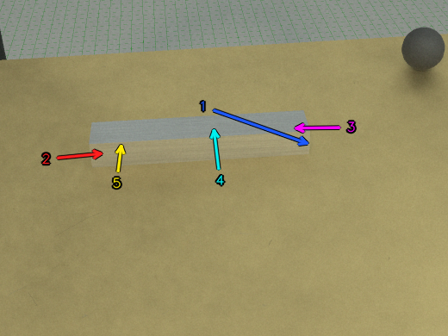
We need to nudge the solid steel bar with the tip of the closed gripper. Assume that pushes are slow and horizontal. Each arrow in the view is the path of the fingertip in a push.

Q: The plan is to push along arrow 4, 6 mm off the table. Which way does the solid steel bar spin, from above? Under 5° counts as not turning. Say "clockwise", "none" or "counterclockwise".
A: counterclockwise
